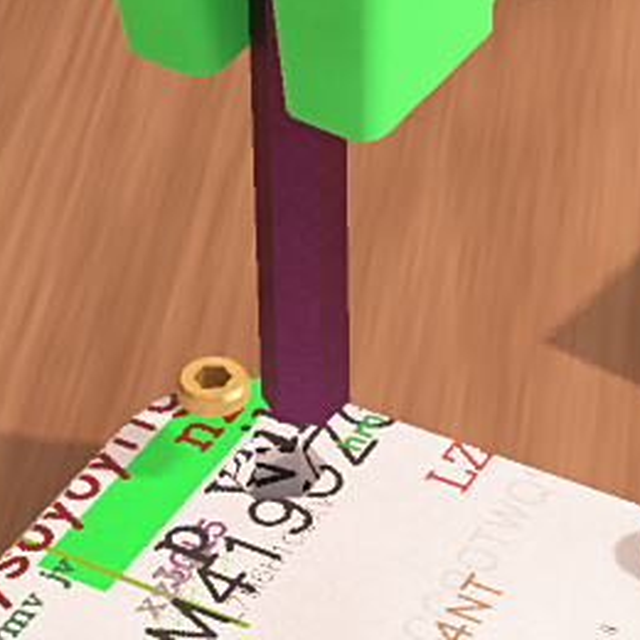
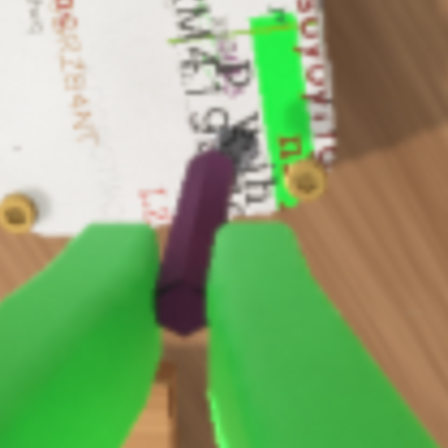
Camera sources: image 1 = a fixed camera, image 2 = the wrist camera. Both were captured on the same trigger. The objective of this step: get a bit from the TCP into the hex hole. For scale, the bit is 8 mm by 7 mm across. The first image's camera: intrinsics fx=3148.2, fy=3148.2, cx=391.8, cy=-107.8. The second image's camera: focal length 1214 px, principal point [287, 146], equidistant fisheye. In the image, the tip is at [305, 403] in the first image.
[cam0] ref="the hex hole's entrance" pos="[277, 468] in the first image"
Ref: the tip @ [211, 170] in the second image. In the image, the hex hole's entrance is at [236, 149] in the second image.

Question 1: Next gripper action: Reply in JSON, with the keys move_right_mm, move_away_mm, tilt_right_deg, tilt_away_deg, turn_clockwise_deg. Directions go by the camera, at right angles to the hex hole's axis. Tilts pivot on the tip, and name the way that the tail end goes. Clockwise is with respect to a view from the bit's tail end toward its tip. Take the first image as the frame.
{"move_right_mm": -2.7, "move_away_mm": 1.9, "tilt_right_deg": 0, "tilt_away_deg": 0, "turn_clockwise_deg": -8}
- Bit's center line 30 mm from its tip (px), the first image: [299, 126]
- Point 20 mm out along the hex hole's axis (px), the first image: [272, 293]
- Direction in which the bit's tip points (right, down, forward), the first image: [0.00, 0.86, 0.51]
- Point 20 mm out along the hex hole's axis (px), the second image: [227, 197]
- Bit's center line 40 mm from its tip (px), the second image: [186, 288]
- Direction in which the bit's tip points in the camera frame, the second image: [0.02, -0.34, 0.94]
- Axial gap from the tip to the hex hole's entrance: 9 mm
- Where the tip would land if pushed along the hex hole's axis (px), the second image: [215, 150]
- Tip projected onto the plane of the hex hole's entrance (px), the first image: [307, 480]
